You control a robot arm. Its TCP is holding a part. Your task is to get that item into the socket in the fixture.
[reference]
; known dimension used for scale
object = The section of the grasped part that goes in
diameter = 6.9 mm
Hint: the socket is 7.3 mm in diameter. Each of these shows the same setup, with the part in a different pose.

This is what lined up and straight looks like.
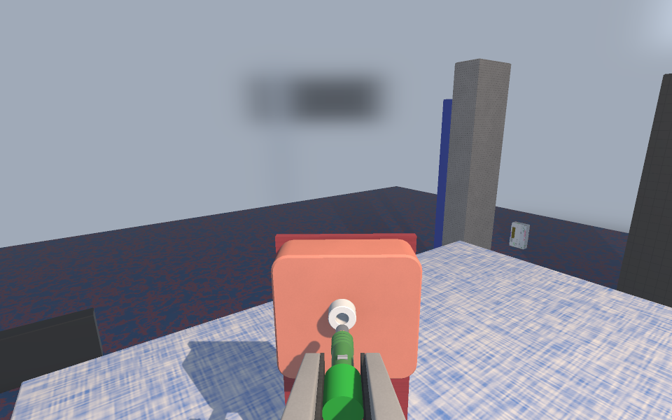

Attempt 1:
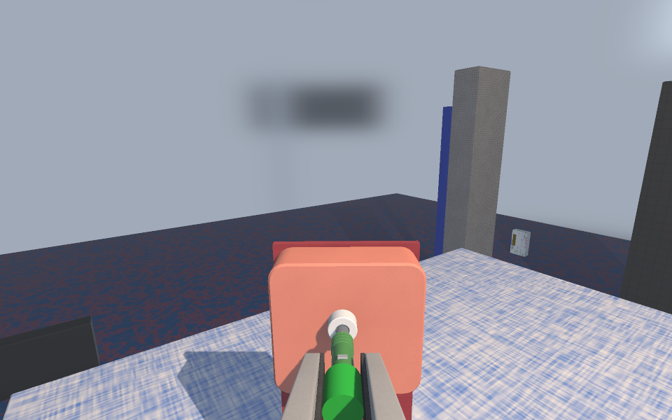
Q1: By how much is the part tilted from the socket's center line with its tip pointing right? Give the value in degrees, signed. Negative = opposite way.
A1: 0
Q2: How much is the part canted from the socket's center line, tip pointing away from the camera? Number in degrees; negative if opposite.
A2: 0
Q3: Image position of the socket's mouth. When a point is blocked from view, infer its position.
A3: (342, 330)

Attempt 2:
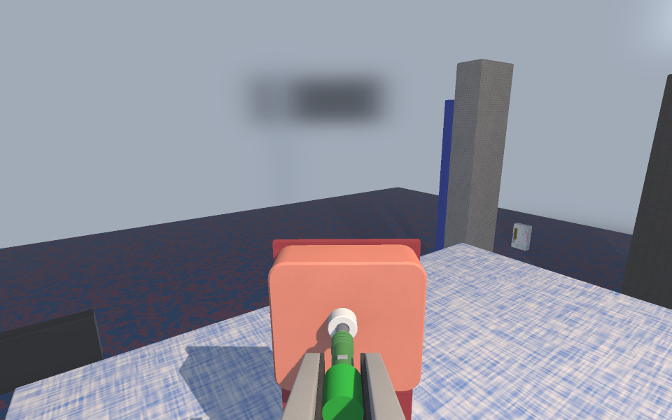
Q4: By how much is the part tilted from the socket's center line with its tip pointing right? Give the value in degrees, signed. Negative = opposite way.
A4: 0
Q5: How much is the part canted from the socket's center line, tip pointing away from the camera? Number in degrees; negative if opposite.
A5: 0
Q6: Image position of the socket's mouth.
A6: (342, 329)

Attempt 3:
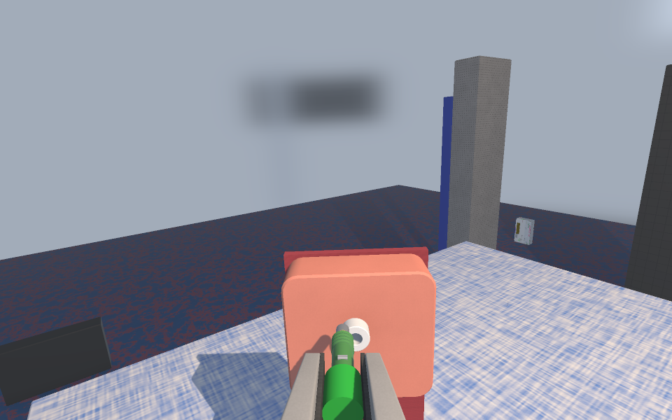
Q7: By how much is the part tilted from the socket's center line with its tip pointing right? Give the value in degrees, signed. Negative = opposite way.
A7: 0
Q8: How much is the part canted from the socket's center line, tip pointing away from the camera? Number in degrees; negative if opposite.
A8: -1
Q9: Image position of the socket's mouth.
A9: (355, 339)

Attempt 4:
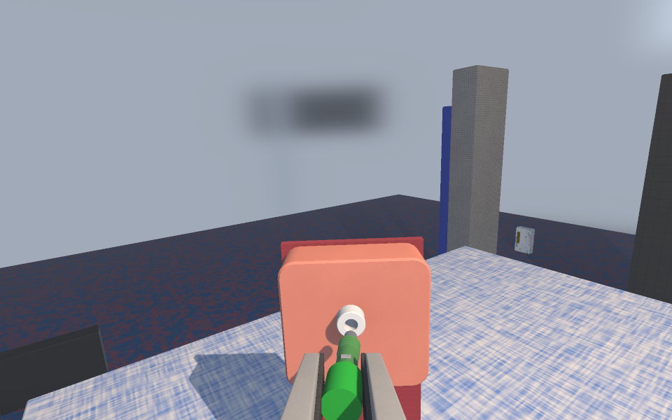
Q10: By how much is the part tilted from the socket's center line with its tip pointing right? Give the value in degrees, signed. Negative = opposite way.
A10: 5
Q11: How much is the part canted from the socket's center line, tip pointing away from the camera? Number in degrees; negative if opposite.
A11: 5
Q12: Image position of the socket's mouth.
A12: (351, 325)

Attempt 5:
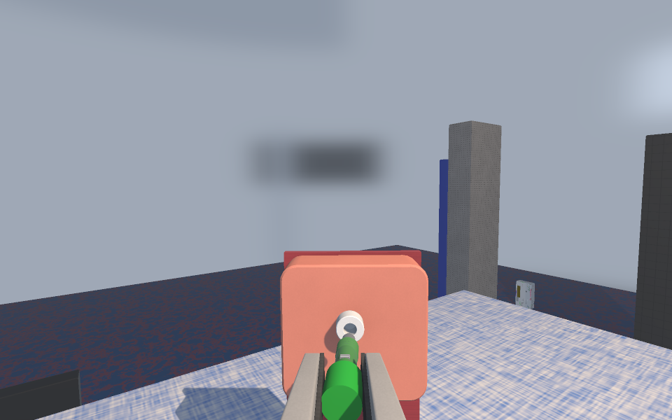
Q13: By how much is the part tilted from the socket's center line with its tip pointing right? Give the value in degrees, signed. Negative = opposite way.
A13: 4
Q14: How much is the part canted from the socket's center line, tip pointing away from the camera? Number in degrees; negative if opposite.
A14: 0
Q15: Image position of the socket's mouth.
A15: (350, 329)

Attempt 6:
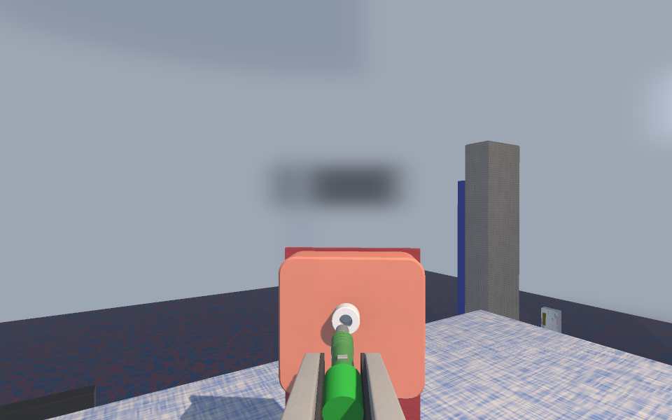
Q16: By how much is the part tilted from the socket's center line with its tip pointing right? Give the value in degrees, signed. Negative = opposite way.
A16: -5
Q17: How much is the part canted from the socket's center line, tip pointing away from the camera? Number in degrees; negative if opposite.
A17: -14
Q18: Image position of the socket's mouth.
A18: (345, 321)

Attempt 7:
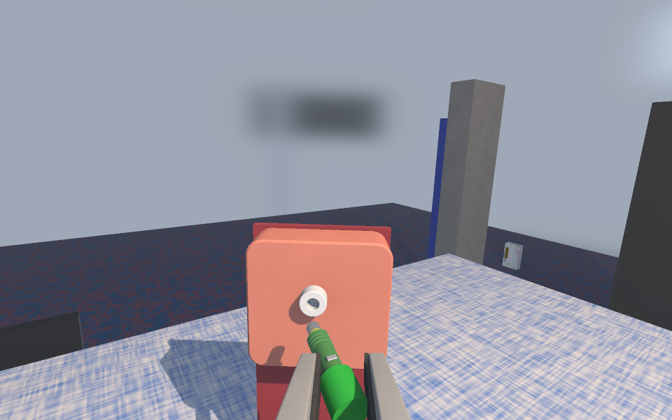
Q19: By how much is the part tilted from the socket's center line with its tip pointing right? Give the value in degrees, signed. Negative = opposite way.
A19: -22
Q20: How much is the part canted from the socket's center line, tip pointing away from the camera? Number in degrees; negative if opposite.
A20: -5
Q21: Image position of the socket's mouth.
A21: (312, 304)
